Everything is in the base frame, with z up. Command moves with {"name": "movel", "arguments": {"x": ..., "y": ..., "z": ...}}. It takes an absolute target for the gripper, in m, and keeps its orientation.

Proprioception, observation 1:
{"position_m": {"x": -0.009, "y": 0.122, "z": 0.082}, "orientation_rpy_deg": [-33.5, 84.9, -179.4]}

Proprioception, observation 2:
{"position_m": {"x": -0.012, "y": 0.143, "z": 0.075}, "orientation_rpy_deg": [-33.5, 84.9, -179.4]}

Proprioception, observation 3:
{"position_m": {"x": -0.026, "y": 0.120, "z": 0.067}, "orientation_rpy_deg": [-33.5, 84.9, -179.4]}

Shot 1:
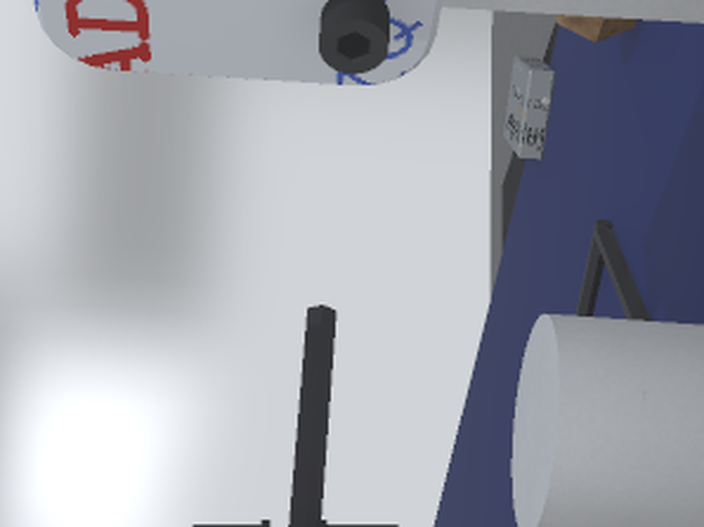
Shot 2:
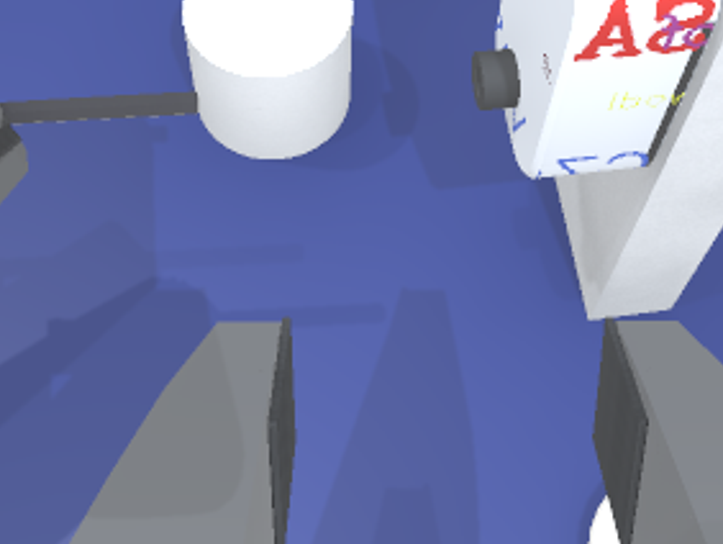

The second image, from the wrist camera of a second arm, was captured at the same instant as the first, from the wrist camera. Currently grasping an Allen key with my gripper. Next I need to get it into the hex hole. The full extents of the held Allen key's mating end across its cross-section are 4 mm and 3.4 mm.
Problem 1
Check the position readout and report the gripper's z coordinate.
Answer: 0.067 m
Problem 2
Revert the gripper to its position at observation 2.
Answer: {"name": "movel", "arguments": {"x": -0.012, "y": 0.143, "z": 0.075}}
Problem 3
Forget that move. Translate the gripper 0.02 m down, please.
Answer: {"name": "movel", "arguments": {"x": -0.026, "y": 0.120, "z": 0.047}}
